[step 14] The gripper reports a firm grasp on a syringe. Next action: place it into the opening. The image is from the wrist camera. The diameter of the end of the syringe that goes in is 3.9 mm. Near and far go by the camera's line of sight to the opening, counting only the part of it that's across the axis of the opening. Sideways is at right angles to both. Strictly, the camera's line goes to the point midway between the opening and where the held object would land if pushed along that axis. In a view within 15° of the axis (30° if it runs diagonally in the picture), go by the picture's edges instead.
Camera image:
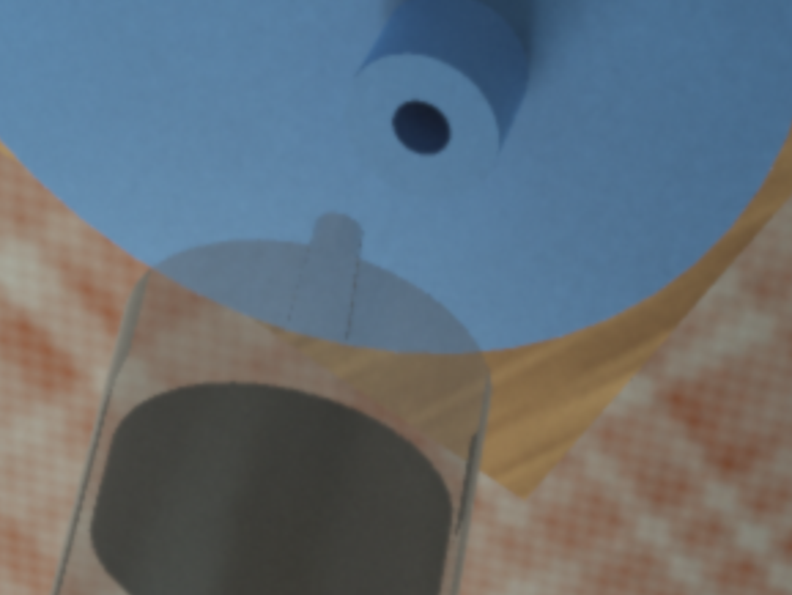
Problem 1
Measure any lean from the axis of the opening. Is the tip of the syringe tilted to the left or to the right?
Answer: The tip is tilted to the left.
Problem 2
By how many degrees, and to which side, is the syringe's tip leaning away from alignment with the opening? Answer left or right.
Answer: 11.5 degrees, left
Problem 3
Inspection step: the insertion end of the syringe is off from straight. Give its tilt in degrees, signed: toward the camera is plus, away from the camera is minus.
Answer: 15.1°
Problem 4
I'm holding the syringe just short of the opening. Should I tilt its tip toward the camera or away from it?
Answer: Away from the camera.
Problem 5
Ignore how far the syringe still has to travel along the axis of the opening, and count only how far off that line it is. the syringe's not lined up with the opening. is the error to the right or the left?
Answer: to the left
